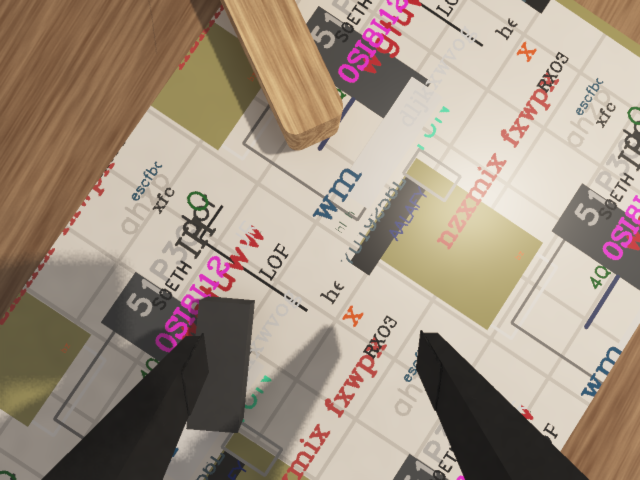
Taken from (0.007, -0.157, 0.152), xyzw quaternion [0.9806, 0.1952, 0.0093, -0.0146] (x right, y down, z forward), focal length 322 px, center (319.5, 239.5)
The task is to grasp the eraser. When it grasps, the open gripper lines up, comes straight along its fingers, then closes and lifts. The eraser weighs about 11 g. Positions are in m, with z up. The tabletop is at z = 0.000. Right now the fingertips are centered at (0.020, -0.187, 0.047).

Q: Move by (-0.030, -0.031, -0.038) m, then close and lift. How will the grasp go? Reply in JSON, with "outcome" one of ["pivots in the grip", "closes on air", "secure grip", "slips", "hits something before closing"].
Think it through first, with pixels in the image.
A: Open fingertips: (142, 364) and (300, 361)
Their height above the table: 0.010 m
Way in: clear.
The fingers overlap it by 0.005 m from their tips.
Width at the pads: 0.022 m
Once gripped, the pads press on it about 5° from head-on.
Weight: about 11 g
Center of mass: (222, 361)
The pads can hold that.
Answer: {"outcome": "secure grip"}

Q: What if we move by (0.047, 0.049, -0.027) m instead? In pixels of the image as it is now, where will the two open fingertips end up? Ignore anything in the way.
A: (381, 263) and (544, 262)

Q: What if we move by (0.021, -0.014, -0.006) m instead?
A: (255, 408) and (454, 404)

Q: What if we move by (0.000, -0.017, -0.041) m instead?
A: (221, 358) and (374, 355)

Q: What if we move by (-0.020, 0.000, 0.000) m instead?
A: (148, 329) and (361, 327)
